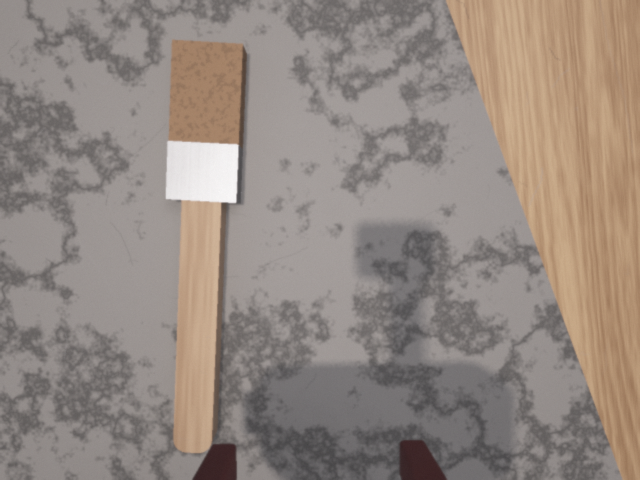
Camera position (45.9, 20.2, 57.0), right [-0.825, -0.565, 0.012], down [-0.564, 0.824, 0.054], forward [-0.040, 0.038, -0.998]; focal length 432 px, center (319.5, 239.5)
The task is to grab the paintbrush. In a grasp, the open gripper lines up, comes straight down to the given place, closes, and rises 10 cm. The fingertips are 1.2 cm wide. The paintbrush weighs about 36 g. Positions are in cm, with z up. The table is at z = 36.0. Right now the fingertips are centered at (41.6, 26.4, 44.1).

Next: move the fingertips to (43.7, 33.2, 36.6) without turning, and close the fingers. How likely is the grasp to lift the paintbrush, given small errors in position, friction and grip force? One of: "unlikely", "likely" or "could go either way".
unlikely

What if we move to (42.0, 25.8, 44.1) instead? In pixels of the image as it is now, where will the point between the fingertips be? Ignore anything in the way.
(319, 439)

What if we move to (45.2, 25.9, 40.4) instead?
(249, 347)
